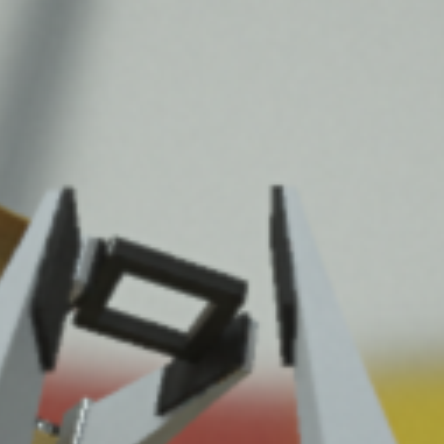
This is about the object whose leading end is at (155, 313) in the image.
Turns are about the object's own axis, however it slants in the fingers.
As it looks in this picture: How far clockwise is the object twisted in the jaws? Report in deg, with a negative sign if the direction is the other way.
-13

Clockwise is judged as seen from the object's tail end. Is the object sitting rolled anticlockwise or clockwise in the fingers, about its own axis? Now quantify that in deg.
13 degrees clockwise

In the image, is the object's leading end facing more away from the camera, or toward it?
Toward
